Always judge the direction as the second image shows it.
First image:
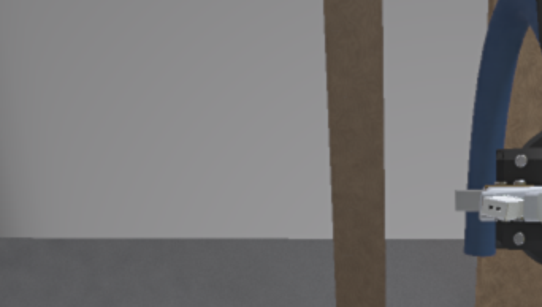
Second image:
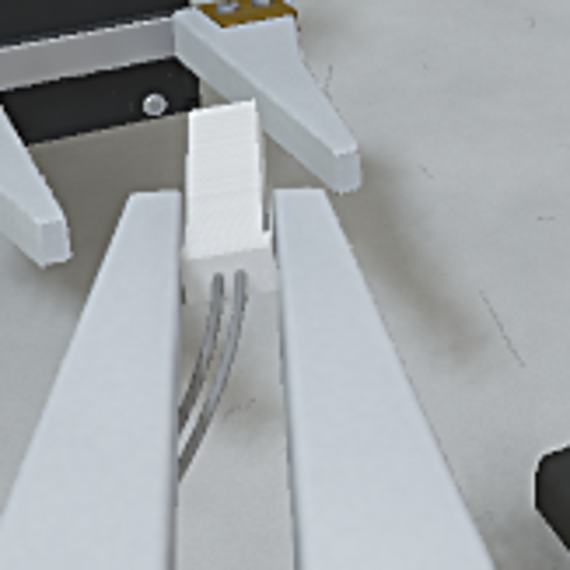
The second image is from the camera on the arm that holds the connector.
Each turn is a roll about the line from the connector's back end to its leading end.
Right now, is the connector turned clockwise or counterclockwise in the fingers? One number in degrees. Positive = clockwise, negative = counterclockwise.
-10
